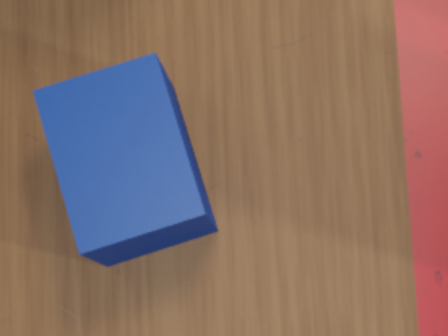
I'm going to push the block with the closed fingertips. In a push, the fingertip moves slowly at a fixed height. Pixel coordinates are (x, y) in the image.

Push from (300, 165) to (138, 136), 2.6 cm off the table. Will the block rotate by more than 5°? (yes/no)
yes
